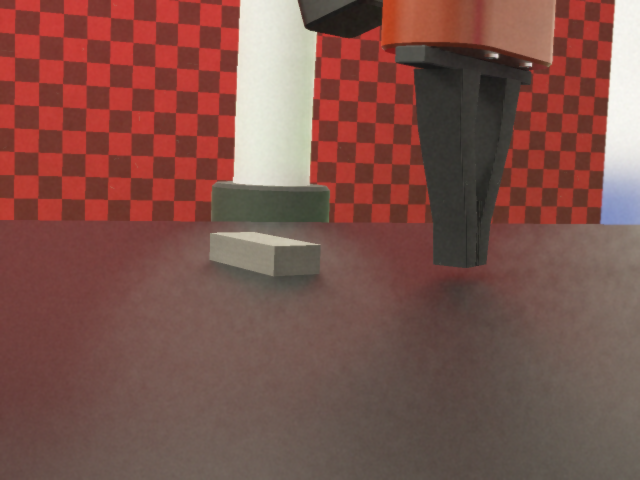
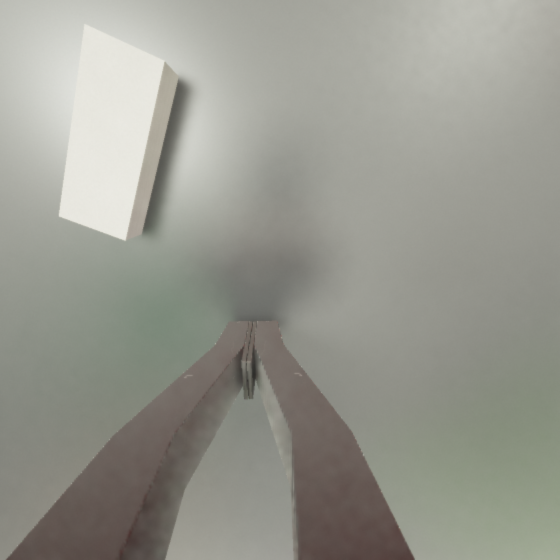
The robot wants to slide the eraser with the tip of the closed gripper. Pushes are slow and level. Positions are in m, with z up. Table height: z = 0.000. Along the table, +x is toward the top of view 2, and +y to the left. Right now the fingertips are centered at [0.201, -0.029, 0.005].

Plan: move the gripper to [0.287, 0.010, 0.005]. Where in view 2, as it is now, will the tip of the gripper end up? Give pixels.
[111, 82]

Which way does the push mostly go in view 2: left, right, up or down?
up

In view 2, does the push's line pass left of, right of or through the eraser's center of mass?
Right of it

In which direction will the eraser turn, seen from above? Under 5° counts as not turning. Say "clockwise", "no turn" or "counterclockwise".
counterclockwise
